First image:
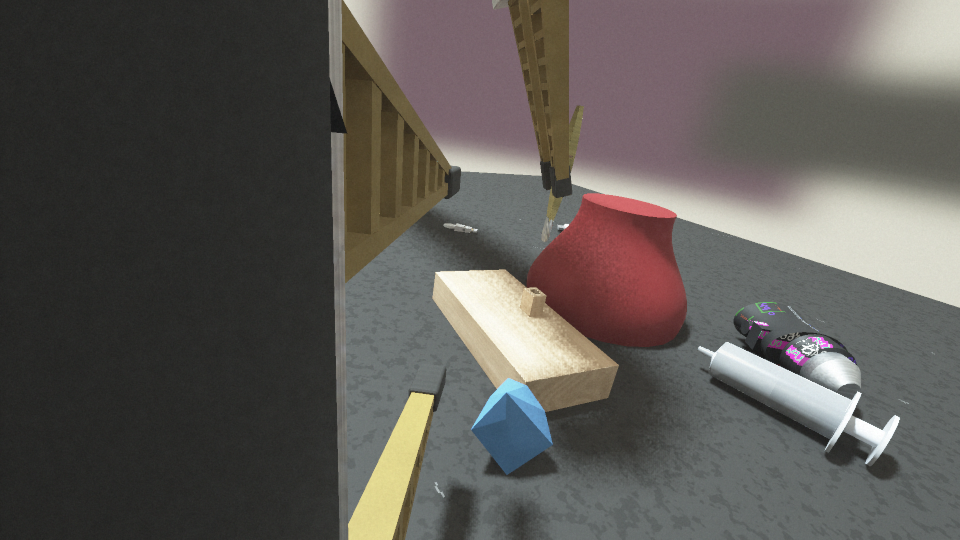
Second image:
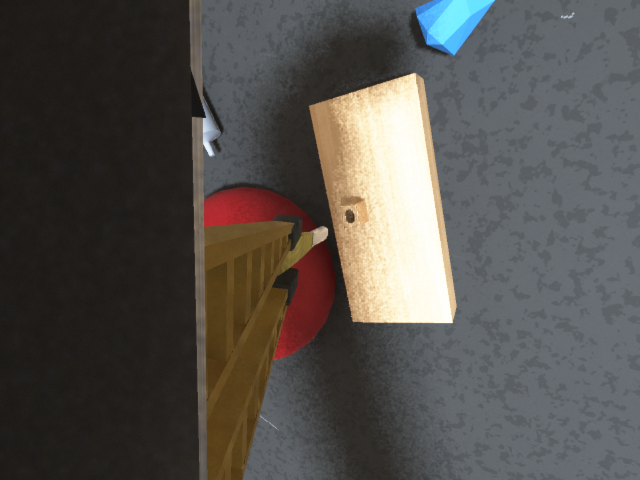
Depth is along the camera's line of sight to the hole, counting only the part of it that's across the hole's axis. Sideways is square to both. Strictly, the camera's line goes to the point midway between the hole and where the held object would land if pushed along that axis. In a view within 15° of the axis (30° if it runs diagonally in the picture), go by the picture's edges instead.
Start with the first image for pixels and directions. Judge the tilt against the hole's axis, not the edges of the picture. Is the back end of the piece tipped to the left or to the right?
right

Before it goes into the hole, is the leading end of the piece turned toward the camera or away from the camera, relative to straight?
toward

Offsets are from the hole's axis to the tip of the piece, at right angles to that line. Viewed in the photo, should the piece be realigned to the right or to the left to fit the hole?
Right
